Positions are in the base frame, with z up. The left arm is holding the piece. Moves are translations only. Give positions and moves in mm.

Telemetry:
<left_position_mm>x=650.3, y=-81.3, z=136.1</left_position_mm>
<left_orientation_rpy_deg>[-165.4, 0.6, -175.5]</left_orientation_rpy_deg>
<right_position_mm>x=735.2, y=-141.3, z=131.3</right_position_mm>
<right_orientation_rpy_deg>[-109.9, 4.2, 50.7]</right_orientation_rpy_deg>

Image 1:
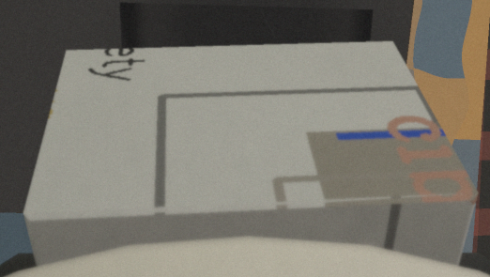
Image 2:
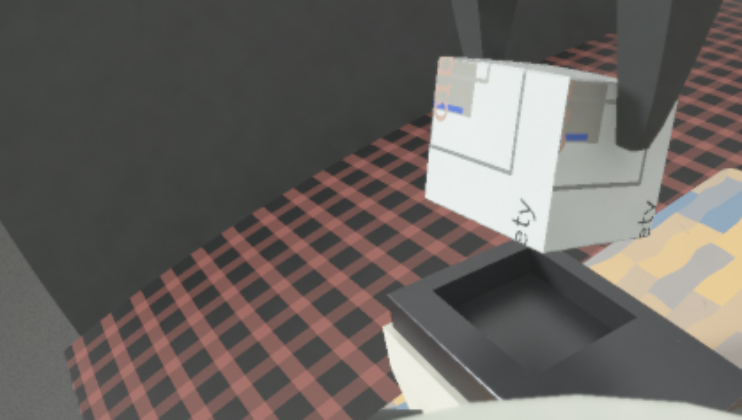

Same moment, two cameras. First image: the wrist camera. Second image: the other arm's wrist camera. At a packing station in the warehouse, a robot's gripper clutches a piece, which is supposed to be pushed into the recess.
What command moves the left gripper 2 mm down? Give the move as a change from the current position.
x=0.0, y=0.0, z=-2.0
